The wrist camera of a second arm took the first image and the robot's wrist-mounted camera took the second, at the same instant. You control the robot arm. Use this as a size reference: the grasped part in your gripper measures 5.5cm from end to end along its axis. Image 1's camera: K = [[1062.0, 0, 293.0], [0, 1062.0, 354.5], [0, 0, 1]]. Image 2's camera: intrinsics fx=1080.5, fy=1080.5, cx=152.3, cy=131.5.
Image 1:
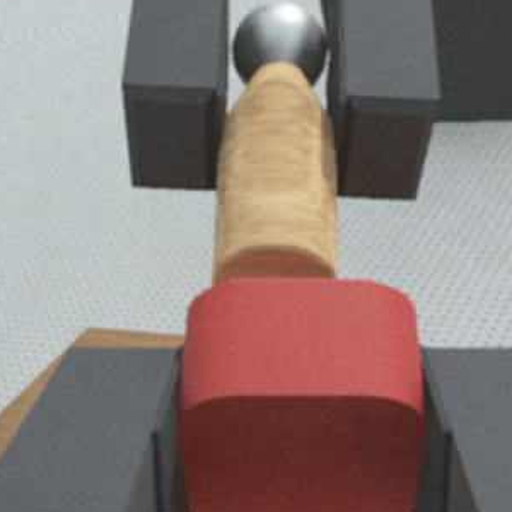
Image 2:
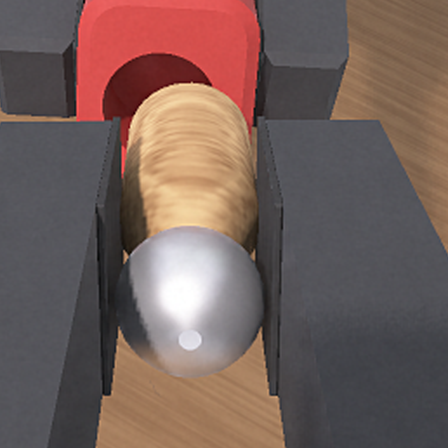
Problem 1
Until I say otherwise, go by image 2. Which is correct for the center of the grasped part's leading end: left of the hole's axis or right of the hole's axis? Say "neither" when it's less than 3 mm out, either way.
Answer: right
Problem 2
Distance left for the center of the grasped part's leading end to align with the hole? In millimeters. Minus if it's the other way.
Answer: 4
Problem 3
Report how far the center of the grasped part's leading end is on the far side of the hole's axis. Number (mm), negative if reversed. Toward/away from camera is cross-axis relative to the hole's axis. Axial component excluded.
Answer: 0
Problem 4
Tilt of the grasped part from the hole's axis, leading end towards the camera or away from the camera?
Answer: away
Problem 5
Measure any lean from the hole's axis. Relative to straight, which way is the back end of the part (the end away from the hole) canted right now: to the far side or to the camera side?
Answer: Camera side
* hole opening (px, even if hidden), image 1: (308, 359)
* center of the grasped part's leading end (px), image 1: (274, 287)
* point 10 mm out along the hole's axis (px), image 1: (307, 300)
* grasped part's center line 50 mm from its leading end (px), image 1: (279, 40)
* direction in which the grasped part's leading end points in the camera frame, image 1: [-0.01, 0.84, -0.55]
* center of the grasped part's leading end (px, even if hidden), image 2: (188, 138)
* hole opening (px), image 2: (159, 107)
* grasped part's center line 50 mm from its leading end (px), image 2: (189, 314)
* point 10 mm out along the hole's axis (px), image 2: (157, 133)
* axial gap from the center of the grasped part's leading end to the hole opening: 12 mm
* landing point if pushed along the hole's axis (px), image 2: (188, 106)
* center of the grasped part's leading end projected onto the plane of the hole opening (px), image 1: (273, 358)
